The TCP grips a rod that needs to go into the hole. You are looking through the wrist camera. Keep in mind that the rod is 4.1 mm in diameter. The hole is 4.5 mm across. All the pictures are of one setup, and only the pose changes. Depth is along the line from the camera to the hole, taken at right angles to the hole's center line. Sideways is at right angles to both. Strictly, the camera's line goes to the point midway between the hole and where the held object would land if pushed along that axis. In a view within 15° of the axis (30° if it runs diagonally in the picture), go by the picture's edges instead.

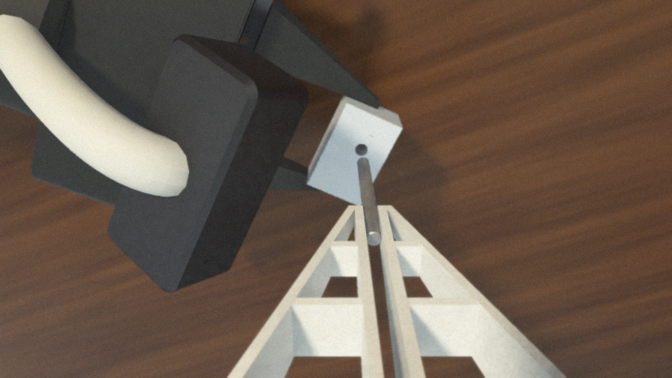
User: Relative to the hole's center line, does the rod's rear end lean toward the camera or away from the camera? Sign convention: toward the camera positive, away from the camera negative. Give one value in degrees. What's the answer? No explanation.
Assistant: 0
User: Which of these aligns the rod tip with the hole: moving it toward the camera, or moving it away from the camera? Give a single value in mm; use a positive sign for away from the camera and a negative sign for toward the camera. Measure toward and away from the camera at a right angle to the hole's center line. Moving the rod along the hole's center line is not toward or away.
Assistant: 0.0
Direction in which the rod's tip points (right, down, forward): [-0.01, -0.43, 0.90]
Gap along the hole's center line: 11.6 mm

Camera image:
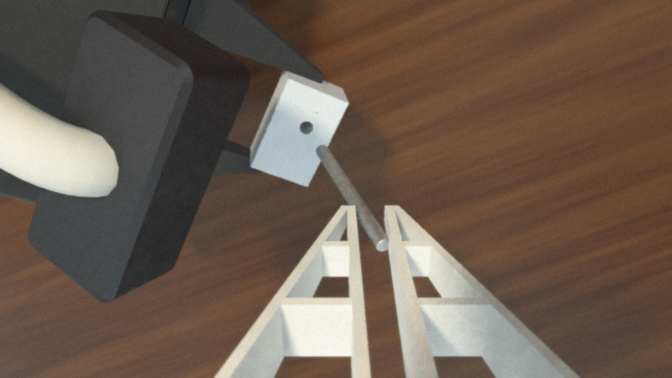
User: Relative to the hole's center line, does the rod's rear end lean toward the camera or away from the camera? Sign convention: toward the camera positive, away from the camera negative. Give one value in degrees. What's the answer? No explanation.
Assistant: -8
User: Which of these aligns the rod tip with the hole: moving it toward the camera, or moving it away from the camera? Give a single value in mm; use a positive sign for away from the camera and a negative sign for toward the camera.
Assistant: -5.2
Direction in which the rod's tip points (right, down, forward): [-0.34, -0.55, 0.77]
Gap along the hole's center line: 8.2 mm

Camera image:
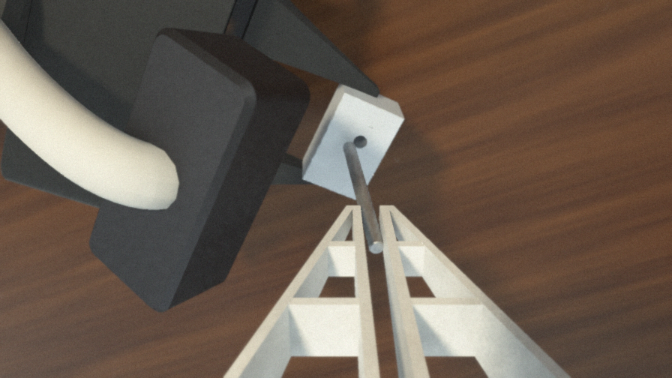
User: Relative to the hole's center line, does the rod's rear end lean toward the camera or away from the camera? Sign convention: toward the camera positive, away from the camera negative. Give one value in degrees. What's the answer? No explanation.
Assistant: -8
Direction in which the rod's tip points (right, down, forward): [-0.12, -0.58, 0.81]
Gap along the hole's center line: 2.0 mm

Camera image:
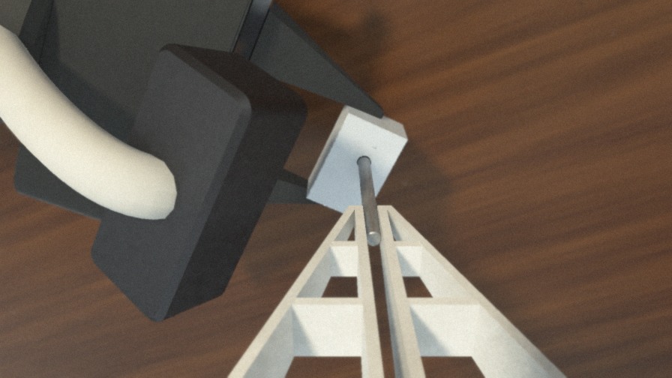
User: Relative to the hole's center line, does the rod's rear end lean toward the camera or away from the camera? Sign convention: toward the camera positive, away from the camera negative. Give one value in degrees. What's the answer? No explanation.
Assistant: 0
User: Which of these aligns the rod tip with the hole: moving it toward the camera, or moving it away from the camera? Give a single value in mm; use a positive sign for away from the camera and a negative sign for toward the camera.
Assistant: 0.0
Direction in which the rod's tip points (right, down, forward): [0.00, -0.43, 0.90]
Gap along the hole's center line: 0.2 mm

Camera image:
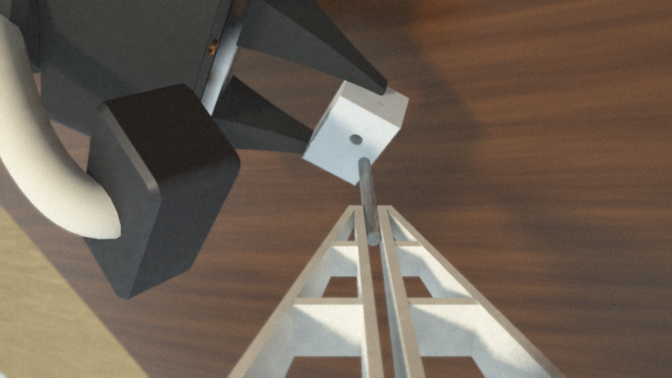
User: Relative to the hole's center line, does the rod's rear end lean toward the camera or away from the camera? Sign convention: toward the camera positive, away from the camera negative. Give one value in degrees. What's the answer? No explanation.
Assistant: 26
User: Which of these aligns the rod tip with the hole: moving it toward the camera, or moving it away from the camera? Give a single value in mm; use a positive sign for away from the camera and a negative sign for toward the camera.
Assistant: -5.4
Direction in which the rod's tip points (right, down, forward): [0.00, -0.43, 0.90]
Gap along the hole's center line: 3.6 mm

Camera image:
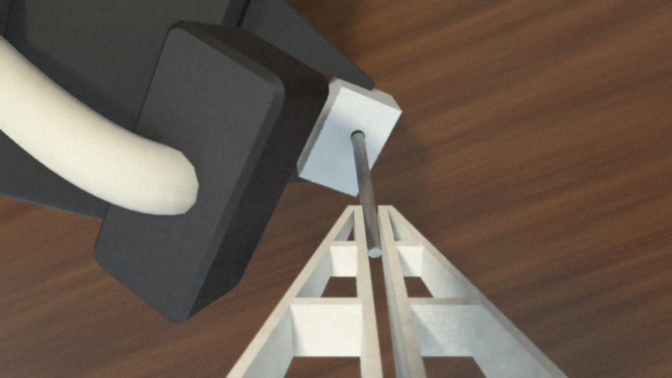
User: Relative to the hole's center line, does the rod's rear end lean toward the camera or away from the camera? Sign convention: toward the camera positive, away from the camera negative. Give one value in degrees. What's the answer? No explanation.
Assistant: -10
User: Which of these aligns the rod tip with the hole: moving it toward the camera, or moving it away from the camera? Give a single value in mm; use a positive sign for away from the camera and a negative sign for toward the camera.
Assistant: 0.0
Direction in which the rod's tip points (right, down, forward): [-0.06, -0.66, 0.75]
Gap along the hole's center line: 0.5 mm

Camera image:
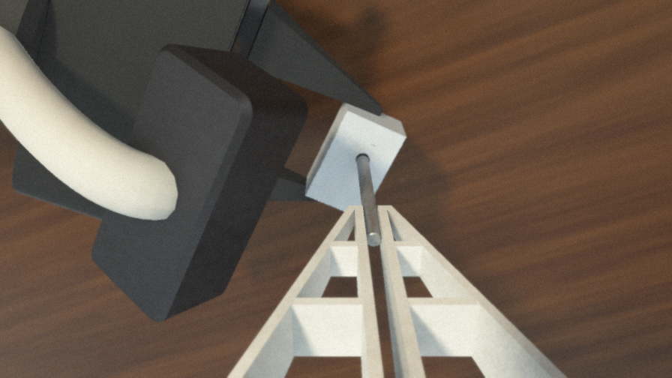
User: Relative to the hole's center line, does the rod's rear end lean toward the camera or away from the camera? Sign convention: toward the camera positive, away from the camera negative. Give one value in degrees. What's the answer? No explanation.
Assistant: 0
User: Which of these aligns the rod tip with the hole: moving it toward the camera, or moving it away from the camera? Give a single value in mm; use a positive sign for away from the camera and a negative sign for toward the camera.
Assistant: -0.1
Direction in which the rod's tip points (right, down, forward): [-0.01, -0.44, 0.90]
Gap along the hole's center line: 0.8 mm

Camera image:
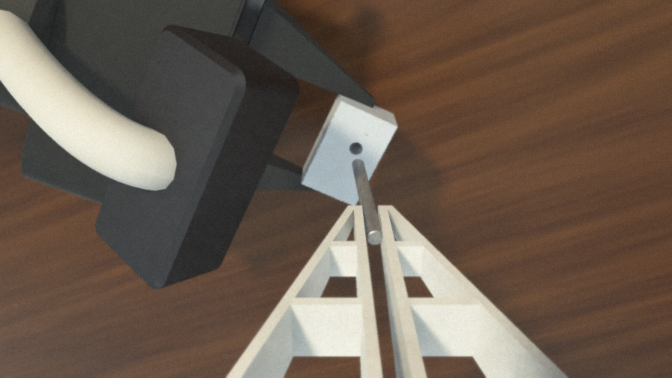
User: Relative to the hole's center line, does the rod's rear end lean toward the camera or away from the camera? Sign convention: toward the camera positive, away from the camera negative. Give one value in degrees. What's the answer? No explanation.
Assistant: 0
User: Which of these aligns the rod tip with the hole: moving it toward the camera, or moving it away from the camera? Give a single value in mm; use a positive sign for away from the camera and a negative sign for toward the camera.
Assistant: -2.0
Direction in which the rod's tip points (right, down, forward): [-0.05, -0.41, 0.91]
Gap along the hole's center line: 9.7 mm
